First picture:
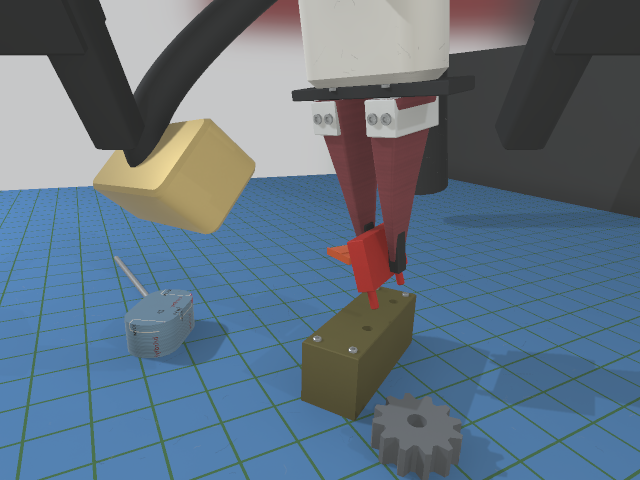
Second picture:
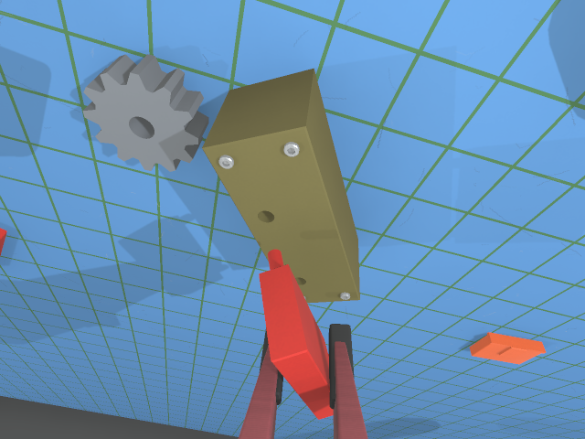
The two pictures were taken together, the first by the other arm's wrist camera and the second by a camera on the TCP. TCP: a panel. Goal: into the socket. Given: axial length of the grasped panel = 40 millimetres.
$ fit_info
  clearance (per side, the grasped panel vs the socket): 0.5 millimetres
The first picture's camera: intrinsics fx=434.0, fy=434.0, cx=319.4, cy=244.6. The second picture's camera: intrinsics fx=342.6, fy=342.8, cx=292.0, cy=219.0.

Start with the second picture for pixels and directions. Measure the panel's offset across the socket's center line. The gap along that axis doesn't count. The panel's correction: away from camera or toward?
Toward the camera.

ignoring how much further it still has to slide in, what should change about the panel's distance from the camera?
make it closer

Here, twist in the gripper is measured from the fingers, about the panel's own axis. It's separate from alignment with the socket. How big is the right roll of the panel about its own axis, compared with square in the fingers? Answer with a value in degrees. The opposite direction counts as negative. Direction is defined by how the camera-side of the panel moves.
-16

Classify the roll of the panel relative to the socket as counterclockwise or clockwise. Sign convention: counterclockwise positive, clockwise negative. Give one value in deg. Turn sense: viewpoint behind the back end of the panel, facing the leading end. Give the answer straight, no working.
-1

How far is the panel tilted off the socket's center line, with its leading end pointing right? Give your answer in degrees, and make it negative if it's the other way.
-16

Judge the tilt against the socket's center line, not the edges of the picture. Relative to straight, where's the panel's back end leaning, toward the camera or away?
It's leaning toward the camera.

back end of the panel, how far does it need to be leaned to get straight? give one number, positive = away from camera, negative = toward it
+7°
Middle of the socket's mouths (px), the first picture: (381, 314)
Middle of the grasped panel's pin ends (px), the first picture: (389, 295)
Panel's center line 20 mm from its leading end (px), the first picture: (381, 263)
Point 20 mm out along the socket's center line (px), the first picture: (384, 281)
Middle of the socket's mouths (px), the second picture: (284, 252)
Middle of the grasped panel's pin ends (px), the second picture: (290, 284)
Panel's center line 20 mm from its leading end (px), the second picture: (300, 331)
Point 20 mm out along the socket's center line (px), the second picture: (277, 299)
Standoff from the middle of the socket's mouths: 7.7 mm
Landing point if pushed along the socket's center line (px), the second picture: (292, 268)
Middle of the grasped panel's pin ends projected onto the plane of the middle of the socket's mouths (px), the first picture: (388, 307)
